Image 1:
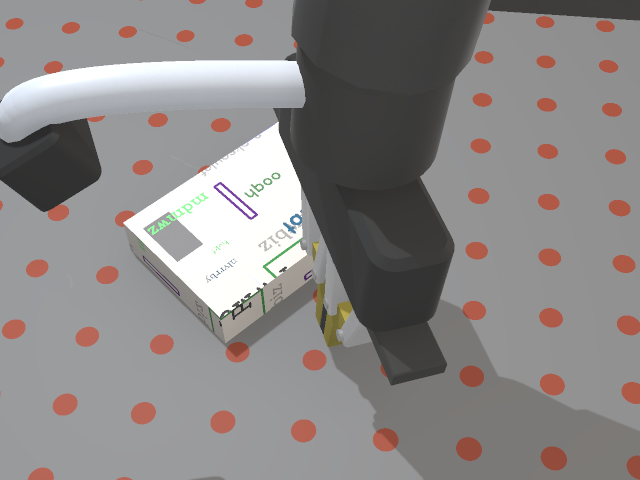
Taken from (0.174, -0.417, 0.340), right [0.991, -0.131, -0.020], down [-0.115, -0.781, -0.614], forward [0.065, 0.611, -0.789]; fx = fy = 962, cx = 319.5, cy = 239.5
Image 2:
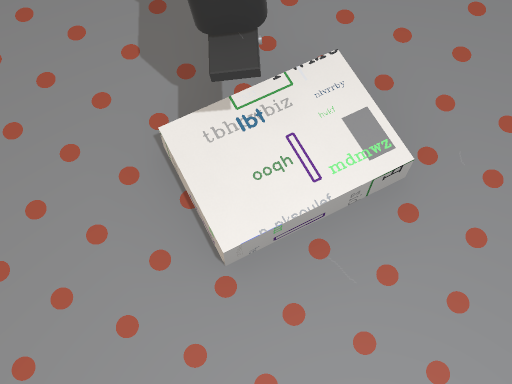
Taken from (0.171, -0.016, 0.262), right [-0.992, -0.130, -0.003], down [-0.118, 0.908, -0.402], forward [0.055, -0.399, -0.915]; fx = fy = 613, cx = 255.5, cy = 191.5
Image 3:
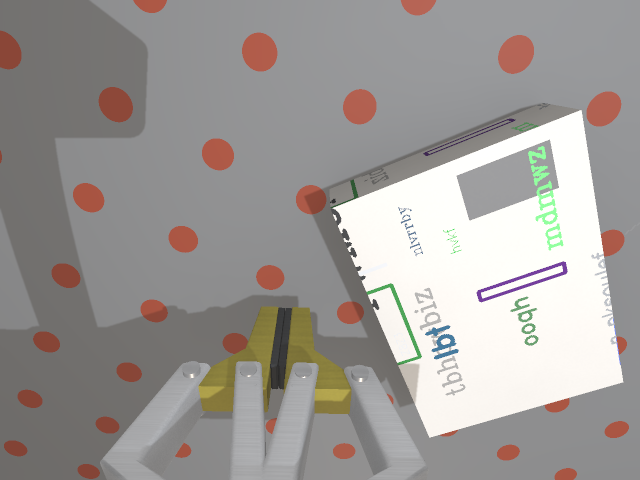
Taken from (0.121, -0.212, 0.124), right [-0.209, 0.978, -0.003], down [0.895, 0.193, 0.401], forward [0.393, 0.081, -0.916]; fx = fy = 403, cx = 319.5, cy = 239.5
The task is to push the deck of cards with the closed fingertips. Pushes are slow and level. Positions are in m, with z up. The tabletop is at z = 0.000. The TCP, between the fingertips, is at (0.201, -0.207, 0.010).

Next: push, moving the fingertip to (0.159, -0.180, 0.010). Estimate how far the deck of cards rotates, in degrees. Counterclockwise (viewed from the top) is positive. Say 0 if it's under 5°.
-26
